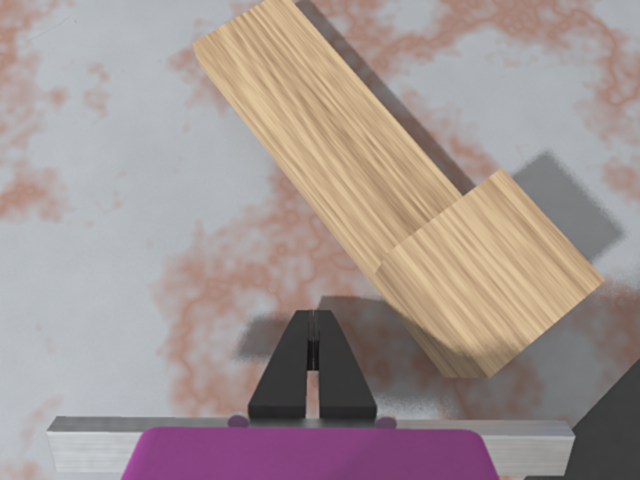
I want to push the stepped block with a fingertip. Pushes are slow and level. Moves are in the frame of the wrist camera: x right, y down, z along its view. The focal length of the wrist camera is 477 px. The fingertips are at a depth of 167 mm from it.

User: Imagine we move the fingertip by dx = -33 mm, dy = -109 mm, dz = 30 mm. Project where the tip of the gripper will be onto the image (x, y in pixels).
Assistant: (234, 47)

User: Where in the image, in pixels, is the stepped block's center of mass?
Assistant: (398, 206)

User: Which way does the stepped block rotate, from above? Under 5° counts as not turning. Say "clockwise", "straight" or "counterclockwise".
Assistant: clockwise
